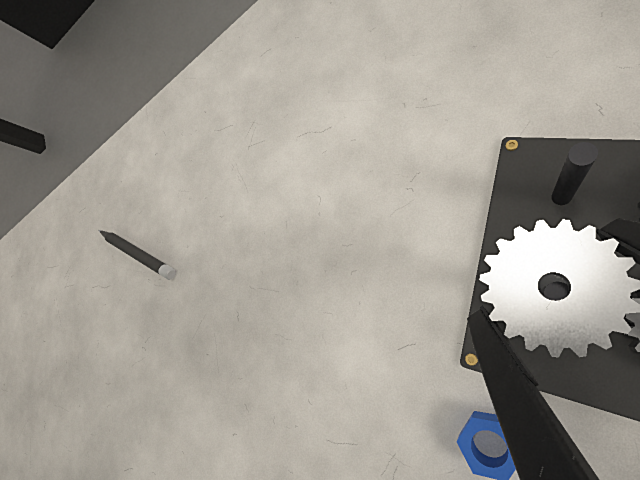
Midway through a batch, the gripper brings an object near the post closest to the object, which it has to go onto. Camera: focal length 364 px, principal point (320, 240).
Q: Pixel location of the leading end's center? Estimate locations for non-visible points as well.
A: (552, 287)
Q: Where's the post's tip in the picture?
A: (558, 294)
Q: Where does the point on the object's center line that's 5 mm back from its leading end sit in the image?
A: (553, 287)
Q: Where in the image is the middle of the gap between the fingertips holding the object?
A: (540, 276)
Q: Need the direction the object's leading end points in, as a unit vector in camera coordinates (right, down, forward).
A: [0.49, 0.17, 0.86]
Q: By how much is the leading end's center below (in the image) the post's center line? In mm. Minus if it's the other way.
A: -2.0
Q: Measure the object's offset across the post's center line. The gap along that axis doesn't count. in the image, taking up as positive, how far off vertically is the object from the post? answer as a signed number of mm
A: +2.0 mm
